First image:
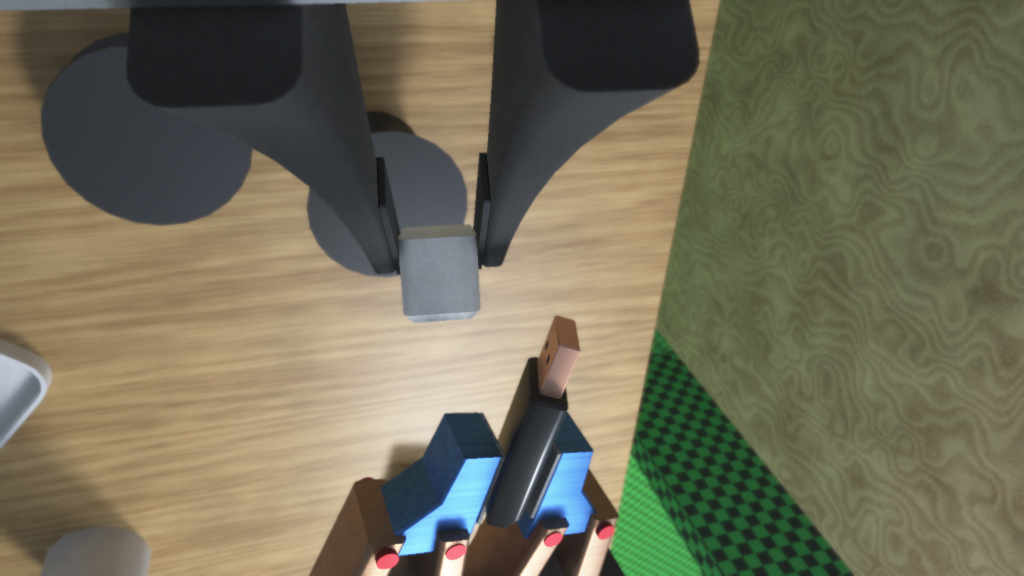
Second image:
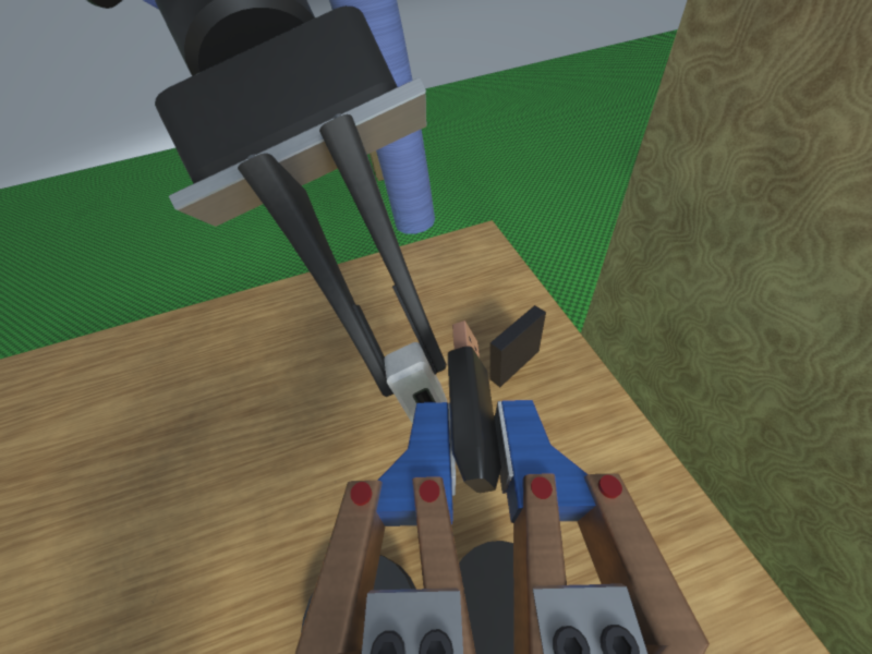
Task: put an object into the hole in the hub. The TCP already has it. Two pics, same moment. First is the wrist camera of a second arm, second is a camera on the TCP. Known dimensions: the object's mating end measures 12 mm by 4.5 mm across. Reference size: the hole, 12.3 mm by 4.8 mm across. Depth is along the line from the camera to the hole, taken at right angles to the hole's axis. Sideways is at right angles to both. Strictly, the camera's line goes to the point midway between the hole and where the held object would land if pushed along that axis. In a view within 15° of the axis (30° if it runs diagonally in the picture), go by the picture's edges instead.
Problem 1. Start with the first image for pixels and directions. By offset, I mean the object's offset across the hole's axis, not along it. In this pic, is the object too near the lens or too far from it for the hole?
Too near

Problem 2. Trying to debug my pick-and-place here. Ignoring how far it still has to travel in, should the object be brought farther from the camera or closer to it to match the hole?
Farther

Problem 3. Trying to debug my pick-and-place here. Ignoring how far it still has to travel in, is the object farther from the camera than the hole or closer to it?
Closer

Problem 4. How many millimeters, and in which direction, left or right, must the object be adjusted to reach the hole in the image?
25.1 mm, left

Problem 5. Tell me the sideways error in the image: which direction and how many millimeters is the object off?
Right, 25.1 mm

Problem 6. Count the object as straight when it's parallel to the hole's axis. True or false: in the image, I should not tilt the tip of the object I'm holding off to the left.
False

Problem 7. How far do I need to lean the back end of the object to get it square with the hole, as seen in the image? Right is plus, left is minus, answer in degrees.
19°

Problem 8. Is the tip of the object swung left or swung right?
It's swung right.

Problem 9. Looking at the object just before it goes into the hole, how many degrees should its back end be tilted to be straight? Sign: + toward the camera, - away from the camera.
+16°
